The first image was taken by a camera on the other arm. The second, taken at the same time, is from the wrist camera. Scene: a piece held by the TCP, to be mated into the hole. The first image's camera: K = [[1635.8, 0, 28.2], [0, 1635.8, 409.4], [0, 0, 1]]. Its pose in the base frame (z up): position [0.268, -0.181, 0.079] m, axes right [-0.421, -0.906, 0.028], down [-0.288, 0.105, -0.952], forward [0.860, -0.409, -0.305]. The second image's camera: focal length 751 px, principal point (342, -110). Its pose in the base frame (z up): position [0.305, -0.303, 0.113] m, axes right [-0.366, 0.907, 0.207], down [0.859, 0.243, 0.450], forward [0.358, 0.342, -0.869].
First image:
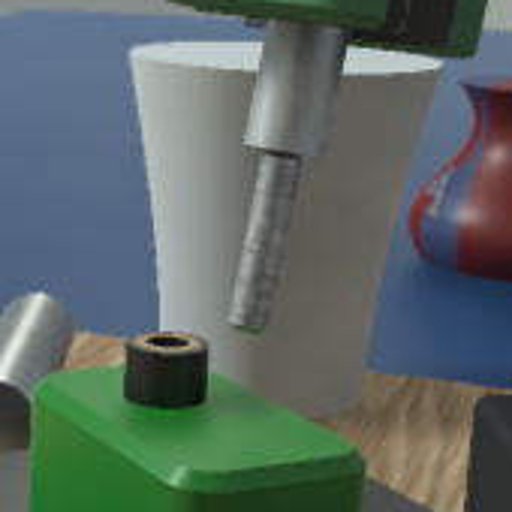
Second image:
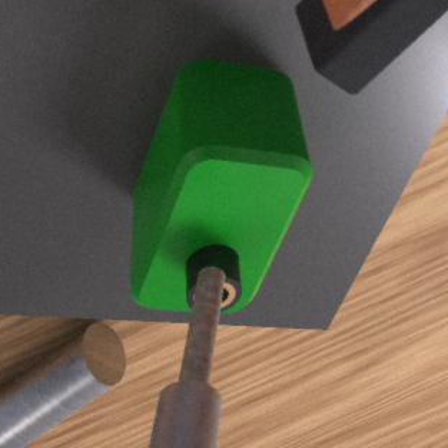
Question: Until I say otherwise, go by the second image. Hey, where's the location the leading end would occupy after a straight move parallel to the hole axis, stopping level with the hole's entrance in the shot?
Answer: (211, 253)

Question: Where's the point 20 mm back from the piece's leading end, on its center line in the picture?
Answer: (187, 416)

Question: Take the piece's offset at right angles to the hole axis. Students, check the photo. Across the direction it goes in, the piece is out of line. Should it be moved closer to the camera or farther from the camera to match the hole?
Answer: Farther

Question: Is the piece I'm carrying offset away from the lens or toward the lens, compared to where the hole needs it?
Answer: It's offset toward the lens.

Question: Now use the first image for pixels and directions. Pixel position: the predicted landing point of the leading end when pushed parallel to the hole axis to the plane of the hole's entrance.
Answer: (244, 363)

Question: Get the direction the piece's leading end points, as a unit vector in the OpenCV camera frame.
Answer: [-0.18, 0.97, 0.16]

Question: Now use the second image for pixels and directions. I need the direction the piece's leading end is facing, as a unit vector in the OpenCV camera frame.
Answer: [0.00, -0.45, 0.89]

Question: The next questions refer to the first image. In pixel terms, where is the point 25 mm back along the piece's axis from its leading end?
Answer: (298, 80)

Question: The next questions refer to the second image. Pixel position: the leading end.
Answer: (212, 272)

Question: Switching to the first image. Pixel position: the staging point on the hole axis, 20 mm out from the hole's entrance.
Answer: (178, 151)

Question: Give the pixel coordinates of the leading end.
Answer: (246, 331)

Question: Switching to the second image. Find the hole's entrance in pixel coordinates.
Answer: (214, 295)

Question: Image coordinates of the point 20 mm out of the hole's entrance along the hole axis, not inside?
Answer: (223, 430)

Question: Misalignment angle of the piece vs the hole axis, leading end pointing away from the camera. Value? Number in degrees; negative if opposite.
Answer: 0

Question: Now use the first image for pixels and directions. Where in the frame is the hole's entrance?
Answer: (167, 342)

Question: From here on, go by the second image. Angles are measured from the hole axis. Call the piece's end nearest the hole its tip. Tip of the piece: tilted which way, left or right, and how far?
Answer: 12° to the right

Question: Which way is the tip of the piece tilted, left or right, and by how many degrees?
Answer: Right, 12 degrees

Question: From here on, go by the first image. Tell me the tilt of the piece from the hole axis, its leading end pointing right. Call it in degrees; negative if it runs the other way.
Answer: -8

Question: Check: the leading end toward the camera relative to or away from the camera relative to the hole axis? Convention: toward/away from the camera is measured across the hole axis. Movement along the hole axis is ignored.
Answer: Toward

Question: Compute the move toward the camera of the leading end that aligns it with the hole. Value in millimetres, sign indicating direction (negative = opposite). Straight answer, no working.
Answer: -6
